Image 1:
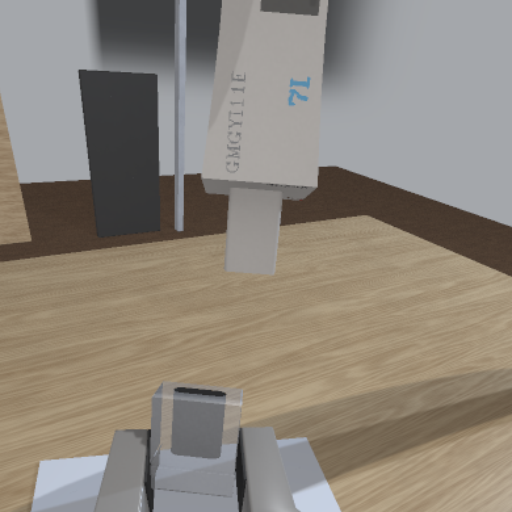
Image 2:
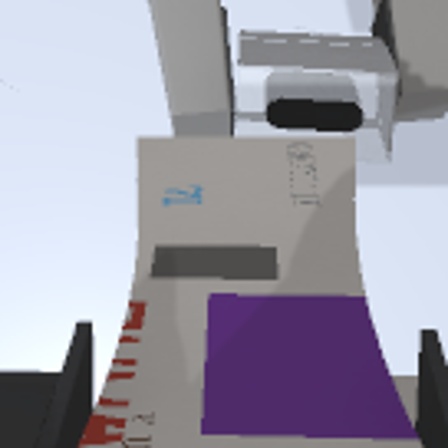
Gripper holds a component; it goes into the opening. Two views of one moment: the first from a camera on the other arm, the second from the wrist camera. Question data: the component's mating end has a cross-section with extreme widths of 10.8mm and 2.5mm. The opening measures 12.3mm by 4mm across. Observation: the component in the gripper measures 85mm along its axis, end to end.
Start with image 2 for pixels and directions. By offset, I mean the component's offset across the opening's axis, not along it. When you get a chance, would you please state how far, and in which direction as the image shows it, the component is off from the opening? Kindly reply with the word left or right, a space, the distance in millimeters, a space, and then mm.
left 8.7 mm

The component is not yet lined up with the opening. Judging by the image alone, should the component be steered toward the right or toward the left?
Toward the right
